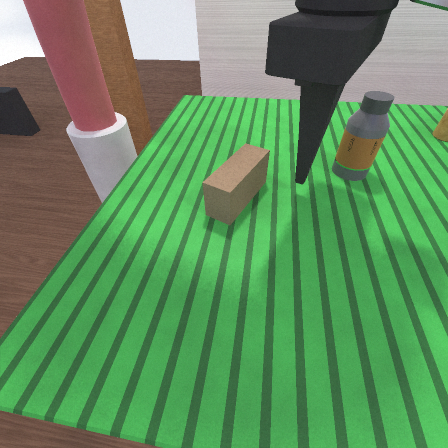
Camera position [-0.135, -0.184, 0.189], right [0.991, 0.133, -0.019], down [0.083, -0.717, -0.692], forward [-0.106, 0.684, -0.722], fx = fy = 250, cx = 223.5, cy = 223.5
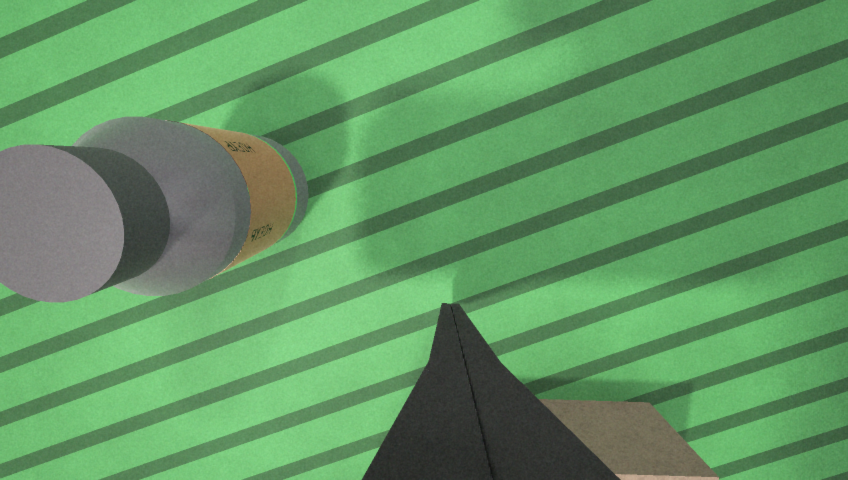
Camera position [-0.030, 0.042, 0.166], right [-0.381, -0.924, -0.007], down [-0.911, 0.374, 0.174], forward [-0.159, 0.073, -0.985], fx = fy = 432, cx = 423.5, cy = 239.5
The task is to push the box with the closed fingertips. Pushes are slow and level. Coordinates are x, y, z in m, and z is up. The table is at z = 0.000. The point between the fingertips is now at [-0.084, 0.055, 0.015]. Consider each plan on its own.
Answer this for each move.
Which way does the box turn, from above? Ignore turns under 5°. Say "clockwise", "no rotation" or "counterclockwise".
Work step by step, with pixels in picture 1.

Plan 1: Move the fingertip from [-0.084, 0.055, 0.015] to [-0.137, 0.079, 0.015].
Center of mass: [238, 182]
Path: [299, 182] to [253, 167]
Looking along the push, its line passes 0.042 m right of the center of mass.
Pushing on the right turns it counterclockwise.
Answer: counterclockwise

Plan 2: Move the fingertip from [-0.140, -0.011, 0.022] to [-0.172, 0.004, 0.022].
Center of mass: [238, 182]
Path: [246, 214] to [216, 202]
Looking along the push, its line passes 0.041 m left of the center of mass.
Pushing on the left turns it clockwise.
Answer: clockwise

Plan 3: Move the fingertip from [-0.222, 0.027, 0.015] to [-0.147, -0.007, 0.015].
Center of mass: [238, 182]
Path: [175, 190] to [239, 216]
Looking along the push, its line passes 0.040 m right of the center of mass.
Pushing on the right turns it counterclockwise.
Answer: counterclockwise
